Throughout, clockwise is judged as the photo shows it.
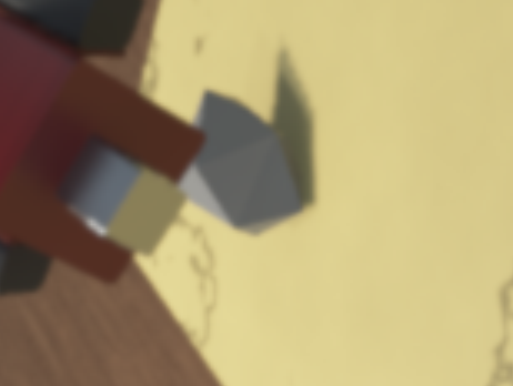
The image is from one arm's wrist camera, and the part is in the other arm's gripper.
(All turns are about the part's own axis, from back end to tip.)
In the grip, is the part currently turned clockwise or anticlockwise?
clockwise

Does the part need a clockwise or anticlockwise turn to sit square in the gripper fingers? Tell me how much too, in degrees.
anticlockwise, 16°

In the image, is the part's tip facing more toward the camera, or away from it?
toward
